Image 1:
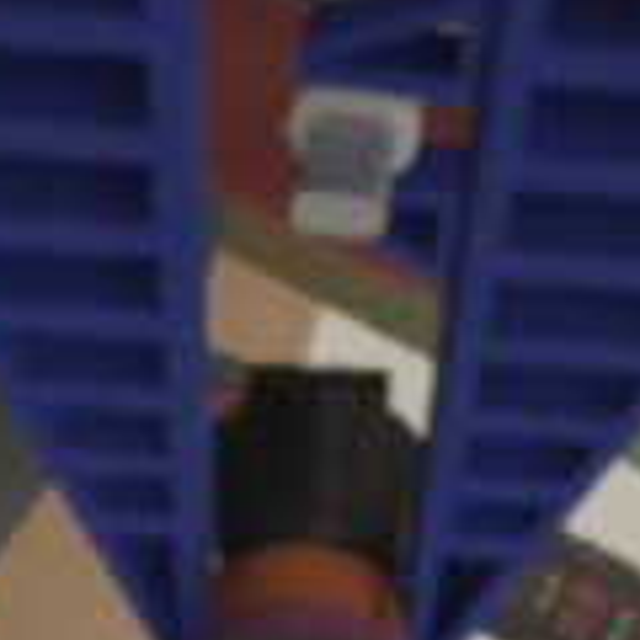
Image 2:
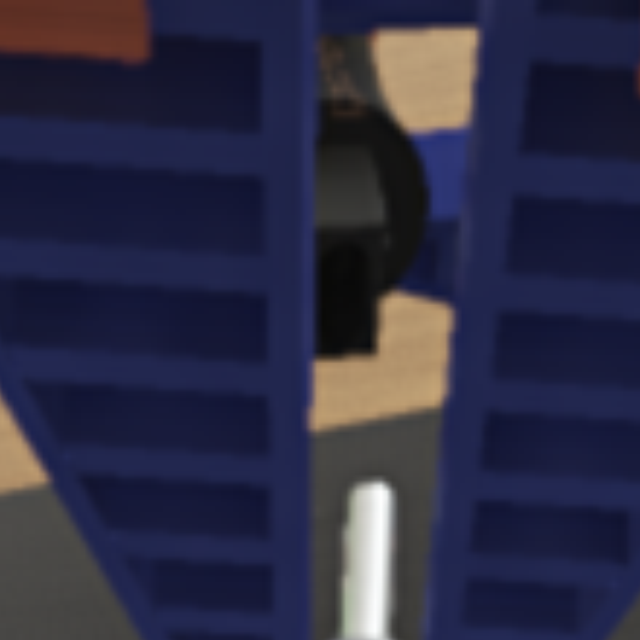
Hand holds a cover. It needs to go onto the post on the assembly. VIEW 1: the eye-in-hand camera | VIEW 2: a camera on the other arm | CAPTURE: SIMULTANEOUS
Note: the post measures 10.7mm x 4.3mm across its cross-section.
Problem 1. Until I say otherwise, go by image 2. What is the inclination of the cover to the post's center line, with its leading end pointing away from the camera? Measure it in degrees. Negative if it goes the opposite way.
3
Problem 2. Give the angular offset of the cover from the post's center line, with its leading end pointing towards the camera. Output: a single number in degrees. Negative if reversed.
-3
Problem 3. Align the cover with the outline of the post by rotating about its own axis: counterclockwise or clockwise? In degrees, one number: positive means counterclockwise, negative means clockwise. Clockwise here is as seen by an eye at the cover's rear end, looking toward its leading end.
-1
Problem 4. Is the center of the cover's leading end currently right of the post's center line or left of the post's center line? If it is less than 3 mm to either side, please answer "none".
left
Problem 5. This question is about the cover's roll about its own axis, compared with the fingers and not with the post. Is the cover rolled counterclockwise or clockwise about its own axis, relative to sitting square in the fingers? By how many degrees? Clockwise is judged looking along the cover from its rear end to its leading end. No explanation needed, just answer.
1° counterclockwise
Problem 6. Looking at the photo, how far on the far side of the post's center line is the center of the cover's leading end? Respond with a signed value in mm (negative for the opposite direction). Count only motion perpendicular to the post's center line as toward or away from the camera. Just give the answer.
-0.7
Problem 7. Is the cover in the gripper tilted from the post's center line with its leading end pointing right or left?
right
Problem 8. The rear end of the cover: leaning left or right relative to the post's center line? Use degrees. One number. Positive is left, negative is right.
12
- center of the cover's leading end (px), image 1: (318, 396)
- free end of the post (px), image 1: (338, 215)
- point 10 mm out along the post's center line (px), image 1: (330, 261)
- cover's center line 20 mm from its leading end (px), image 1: (308, 549)
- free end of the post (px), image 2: (371, 532)
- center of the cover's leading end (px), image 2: (342, 297)
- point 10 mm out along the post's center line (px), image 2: (375, 450)
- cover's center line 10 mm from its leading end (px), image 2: (325, 219)
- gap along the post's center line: 28.7 mm
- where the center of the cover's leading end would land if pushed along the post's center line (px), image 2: (327, 522)
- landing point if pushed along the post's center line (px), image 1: (341, 253)
